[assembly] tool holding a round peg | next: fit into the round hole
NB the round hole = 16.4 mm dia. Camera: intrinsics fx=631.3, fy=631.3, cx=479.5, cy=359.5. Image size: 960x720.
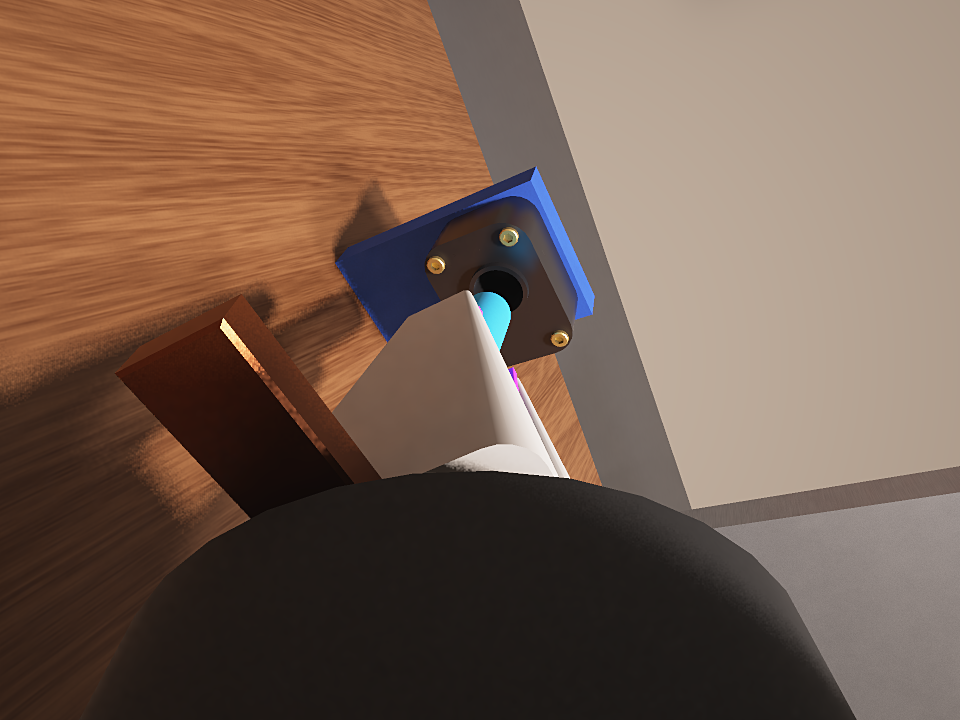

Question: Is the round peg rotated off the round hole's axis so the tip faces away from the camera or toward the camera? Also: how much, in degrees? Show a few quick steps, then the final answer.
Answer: If it were straight, the round peg would be seen about 34° from end-on
It's seen about 19° from end-on
Its back end leans 34 - 19 = 15° toward the camera, so its tip points away from the camera
Answer: 15° away
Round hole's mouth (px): [498, 292]
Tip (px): [487, 314]
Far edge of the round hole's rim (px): [490, 312]
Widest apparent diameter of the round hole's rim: 50 px
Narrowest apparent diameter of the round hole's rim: 43 px
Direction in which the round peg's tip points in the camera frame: [0.15, -0.37, 0.92]
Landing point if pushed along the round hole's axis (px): [494, 293]
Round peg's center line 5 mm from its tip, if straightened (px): [484, 323]
